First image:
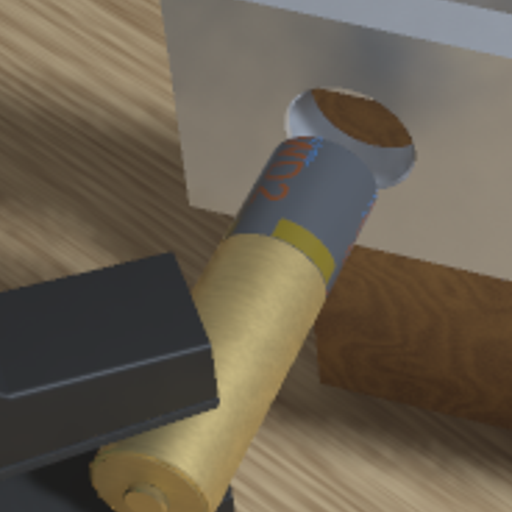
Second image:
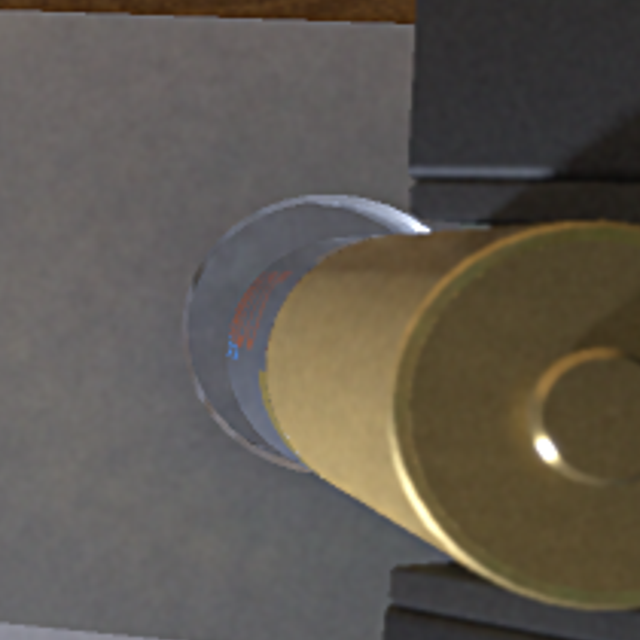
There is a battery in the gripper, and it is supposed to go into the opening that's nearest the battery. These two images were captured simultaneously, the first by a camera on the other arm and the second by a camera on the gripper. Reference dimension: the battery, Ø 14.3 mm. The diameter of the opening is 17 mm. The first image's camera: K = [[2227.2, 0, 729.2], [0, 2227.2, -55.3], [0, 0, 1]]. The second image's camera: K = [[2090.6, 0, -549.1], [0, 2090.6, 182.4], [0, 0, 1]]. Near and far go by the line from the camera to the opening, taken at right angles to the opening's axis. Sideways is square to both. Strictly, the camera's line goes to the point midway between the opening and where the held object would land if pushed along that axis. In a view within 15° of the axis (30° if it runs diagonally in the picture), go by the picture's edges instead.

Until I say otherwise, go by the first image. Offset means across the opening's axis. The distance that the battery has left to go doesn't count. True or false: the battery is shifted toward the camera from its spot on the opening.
True
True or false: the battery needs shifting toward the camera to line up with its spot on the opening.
False
